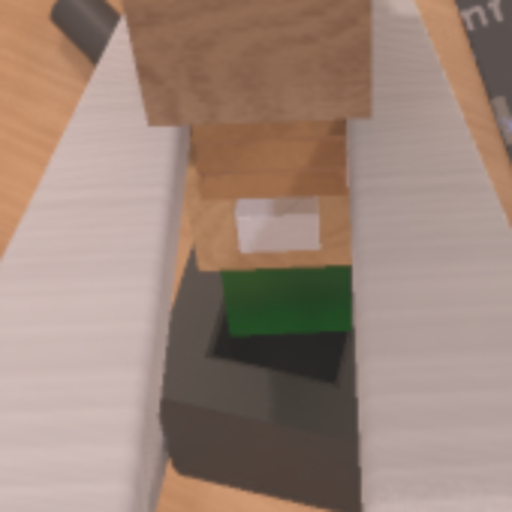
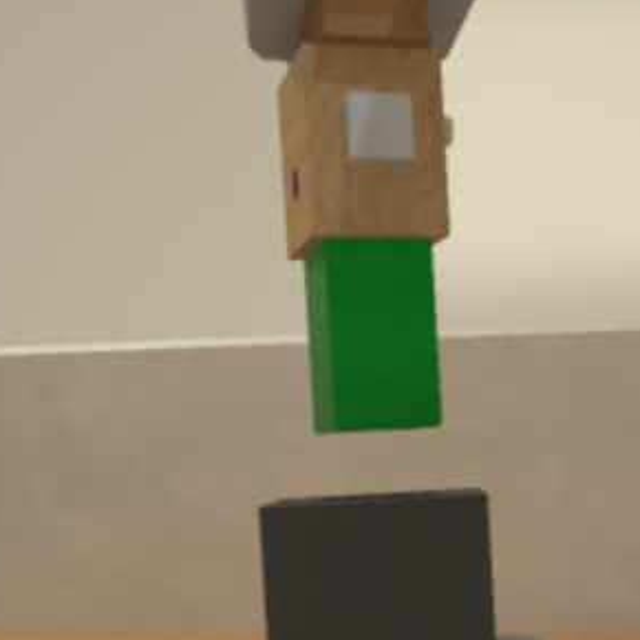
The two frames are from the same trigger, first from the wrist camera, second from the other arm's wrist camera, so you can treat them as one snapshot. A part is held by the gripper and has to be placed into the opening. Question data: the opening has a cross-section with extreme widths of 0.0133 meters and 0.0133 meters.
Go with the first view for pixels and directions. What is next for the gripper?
Roll the part 16° clockwise, as seen from its back end. Then slide it straight in.
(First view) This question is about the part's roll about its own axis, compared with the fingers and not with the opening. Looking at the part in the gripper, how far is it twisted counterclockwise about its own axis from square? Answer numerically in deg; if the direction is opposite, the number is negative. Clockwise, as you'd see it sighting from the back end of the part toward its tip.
0
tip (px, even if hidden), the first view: [290, 278]
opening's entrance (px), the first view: [289, 307]
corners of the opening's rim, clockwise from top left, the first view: [246, 237], [365, 263], [335, 382], [211, 353]
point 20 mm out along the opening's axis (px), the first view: [281, 223]
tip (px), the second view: [376, 430]
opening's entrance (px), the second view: [376, 496]
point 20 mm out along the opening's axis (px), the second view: [366, 320]
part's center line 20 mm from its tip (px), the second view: [366, 254]
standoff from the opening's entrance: 8 mm
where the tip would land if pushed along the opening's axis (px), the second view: [380, 496]
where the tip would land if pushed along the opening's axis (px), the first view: [293, 307]
